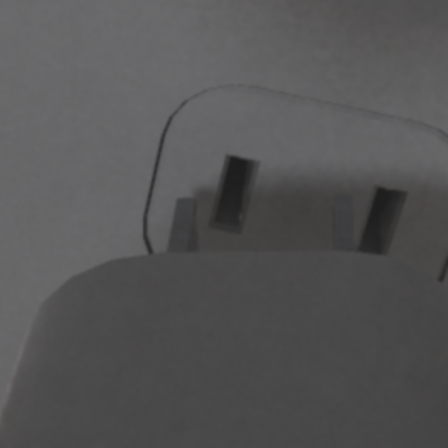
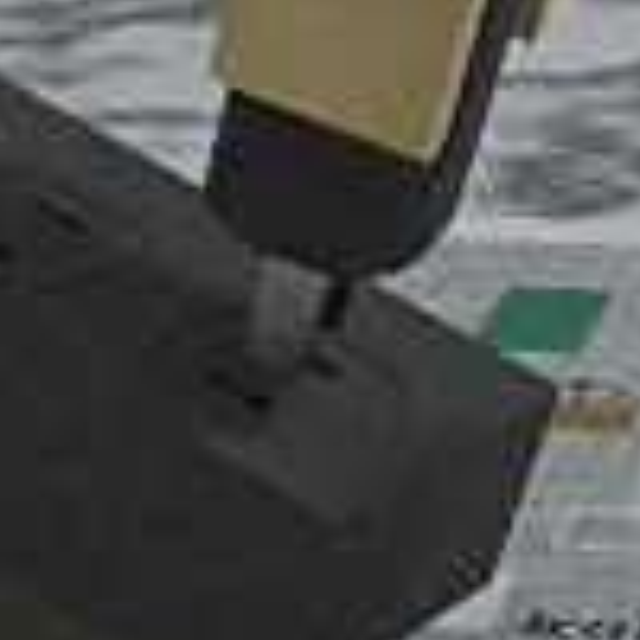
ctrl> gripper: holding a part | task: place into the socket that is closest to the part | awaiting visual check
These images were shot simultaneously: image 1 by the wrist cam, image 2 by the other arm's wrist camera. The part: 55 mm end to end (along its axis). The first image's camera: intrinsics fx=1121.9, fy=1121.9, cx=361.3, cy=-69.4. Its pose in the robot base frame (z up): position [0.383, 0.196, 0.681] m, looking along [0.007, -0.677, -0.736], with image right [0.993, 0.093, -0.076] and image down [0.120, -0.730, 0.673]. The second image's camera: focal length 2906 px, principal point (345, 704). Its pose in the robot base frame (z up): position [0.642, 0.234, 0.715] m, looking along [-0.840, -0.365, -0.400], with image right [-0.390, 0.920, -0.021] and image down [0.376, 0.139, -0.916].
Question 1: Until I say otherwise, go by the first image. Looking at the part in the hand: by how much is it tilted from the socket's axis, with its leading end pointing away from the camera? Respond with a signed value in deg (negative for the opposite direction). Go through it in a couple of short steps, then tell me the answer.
If it were straight, the part would be seen about 38° from end-on
It's seen about 39° from end-on
Its back end leans 39 - 38 = 1° away from the camera, so its leading end points toward the camera
So: -1
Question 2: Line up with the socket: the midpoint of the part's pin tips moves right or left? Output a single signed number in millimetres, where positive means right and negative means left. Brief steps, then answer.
Leading end at (265, 225), socket at (307, 209)
Gap along the axis ≈ 2.4 mm
Pushed straight in, it lands at (267, 207)
Its miss has a component of 39.4 px left
Scale that way ≈ 11.81 px/mm
Offset = 39.4 / 11.81 = 3.3 mm
So: 3.3
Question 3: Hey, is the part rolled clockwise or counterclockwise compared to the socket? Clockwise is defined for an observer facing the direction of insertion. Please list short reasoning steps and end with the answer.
Across its leading end, its midline runs from (179, 226) to (351, 223)
Matched to the socket, that would run from (181, 209) to (349, 240)
So it's rolled about 14° counterclockwise
So: counterclockwise
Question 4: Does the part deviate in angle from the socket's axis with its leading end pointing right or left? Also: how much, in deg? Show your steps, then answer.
Leading end at (265, 225)
20 mm back along its center line: (251, 419)
If it were straight, that would be at (245, 415)
The difference has a component of 6.8 px right
At about 15.1 px/mm, that's 6.8 / 15.1 = 0.5 mm
Its back end leans asin(0.5 / 20) = 1° that way, so its leading end points left
So: left, 1 deg
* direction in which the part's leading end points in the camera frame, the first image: [-0.03, -0.41, 0.91]
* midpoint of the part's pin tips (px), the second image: (293, 343)
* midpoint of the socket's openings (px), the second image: (273, 374)
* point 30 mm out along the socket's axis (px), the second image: (354, 109)
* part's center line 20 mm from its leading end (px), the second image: (341, 169)
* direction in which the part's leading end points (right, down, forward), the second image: [-0.25, 0.79, 0.56]
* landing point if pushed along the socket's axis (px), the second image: (286, 363)
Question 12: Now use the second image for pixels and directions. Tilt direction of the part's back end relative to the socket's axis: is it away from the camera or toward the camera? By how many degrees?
toward, 1 deg
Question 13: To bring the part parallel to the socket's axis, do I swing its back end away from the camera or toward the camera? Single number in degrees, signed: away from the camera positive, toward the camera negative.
1
